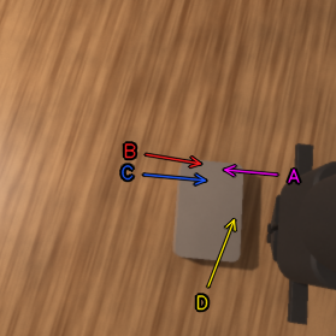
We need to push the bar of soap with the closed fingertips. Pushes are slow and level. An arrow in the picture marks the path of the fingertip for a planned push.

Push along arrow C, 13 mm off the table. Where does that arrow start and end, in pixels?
From (143, 174) to (205, 180)

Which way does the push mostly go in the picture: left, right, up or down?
right

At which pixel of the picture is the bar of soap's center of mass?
(207, 210)

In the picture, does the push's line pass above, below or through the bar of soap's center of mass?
Above it

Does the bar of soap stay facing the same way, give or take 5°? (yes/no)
no
